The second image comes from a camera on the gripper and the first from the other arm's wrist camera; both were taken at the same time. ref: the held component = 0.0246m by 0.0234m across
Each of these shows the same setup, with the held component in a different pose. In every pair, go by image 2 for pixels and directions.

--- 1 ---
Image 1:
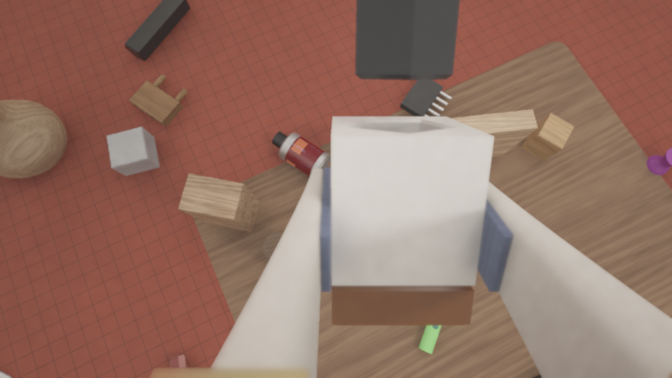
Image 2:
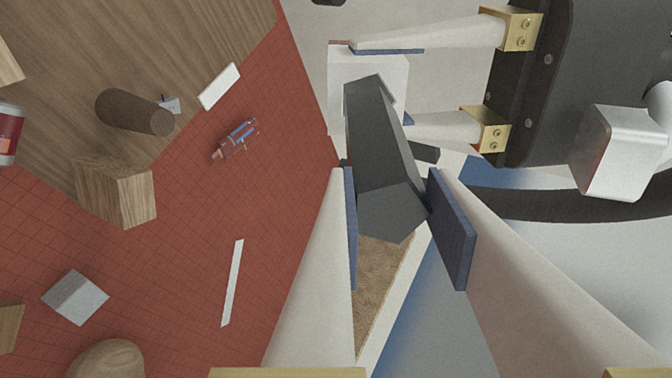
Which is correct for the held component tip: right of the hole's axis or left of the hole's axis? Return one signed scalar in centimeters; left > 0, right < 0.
0.01

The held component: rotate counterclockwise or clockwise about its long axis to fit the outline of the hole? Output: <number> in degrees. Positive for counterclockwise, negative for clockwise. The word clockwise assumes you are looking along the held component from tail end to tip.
0.0

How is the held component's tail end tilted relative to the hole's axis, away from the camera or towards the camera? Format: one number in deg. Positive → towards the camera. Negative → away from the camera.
0.1

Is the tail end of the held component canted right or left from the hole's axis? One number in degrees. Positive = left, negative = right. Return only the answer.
0.0

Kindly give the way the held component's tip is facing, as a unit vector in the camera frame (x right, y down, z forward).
[0.00, -0.54, 0.84]

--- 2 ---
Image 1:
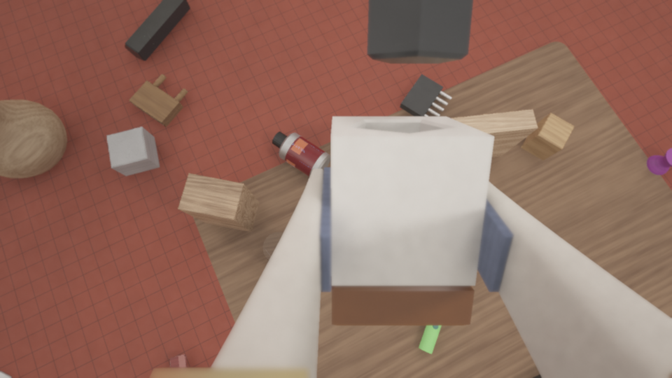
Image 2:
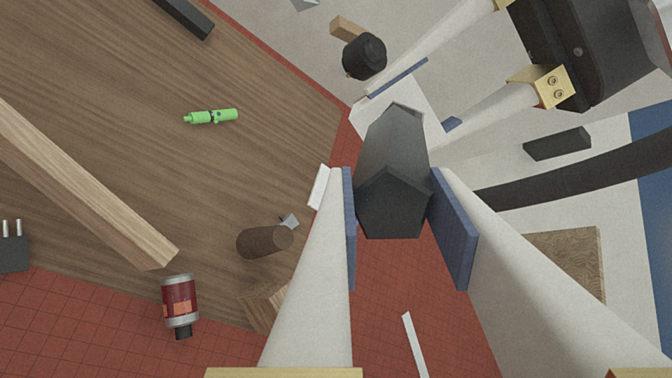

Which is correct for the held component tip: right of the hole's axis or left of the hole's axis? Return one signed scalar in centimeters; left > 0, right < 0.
0.22

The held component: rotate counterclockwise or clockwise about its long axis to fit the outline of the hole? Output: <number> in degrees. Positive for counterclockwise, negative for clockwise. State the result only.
9.0

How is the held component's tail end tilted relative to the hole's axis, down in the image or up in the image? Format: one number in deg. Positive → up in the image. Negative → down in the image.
-1.2

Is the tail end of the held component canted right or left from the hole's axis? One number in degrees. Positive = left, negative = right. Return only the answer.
3.1

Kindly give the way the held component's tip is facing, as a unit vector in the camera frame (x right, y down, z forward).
[0.16, -0.41, 0.90]
